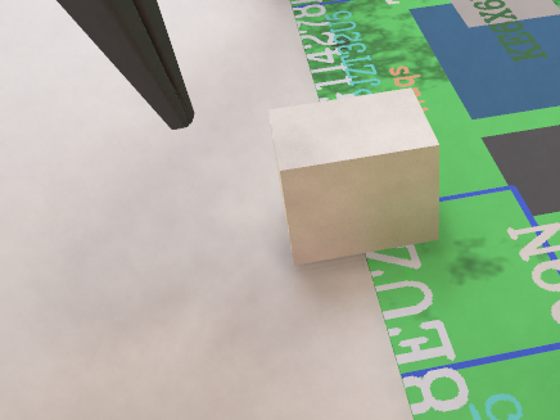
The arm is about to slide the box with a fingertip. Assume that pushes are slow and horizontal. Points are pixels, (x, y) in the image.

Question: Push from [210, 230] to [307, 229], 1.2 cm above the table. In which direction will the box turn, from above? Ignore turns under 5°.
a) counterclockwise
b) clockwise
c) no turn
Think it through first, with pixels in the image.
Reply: In the image, it goes mostly right.
The center of mass is at [353, 175]. Projected to the push's height, it's at [355, 199].
The push's line passes below the center of mass.
Pushing right, below the center of mass, turns it counterclockwise.
Answer: a
